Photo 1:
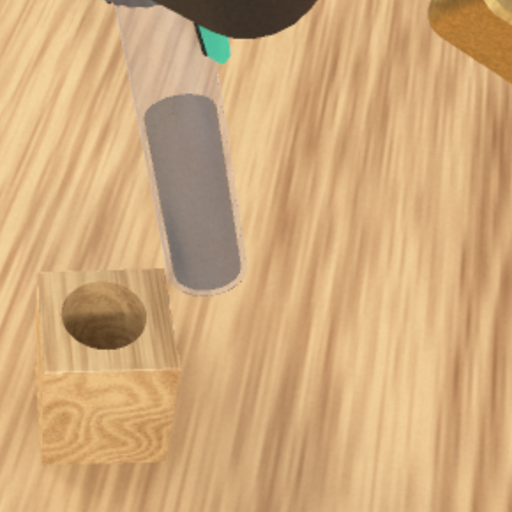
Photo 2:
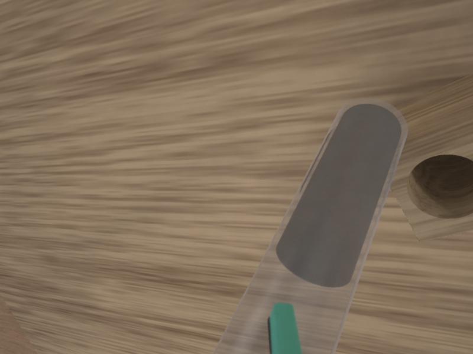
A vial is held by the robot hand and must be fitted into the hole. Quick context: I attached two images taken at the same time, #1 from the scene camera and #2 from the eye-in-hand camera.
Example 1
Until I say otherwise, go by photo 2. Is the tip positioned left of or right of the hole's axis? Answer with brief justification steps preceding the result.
Tip at [370, 125], hole at [446, 187]
Gap along the axis ≈ 5.4 mm
Pushed straight in, it lands at [372, 121]
Its miss has a component of 85.7 px left
Scale that way ≈ 2.57 px/mm
Offset = 85.7 / 2.57 = 33.3 mm
Final answer: Left
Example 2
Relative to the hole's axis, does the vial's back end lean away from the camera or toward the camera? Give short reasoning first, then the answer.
Tip at [370, 125]
50 mm back along its center line: [332, 215]
If it were straight, that would be at [345, 184]
The difference has a component of 37.3 px away from the camera
At about 2.57 px/mm, that's 37.3 / 2.57 = 14.5 mm
Its back end leans asin(14.5 / 50) = 17° that way, so its tip points toward the camera
Final answer: Away
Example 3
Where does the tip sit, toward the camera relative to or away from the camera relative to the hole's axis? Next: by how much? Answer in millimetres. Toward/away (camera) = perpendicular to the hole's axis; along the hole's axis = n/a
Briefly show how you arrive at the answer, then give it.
Photo 2: tip at [370, 125], hole at [446, 187]
Photo 1: tip at [207, 272], hole at [103, 314]
Let g be the gap along the axis, d the offset away from photo 2's camera, and s the offset to the right in photo 2
s ≈ -33.4 mm
In photo 2 it looks -24.4 mm out along the axis: 0.49 g + 0.86 d + 0.16 s = -24.4
In photo 1 it looks 36.6 mm across the axis (right is positive): -0.92 d - 0.4 s = 36.6
Solving: g = 5.4 mm, d = -25.3 mm
Final answer: Toward, 25.3 mm
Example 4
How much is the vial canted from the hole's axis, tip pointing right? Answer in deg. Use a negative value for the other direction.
4
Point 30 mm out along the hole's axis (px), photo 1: [108, 262]
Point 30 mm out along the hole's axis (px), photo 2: [445, 227]
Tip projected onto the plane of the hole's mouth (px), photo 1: [206, 281]
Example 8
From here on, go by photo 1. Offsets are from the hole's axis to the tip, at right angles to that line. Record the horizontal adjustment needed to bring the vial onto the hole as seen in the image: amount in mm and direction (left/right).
35.1 mm left
